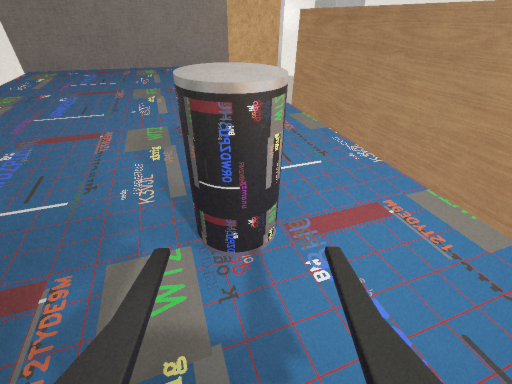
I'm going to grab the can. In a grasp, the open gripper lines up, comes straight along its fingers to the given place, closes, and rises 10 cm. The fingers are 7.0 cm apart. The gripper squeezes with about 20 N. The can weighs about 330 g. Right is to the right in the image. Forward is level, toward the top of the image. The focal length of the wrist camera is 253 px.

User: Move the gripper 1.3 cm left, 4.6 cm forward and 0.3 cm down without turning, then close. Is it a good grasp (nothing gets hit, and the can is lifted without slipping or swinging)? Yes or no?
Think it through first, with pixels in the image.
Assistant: Open fingertips: (171, 196) and (286, 196)
Their height above the table: 5.8 cm
Way in: clear.
Between the pads: nothing. They close 0.3 cm short of it.
Answer: No
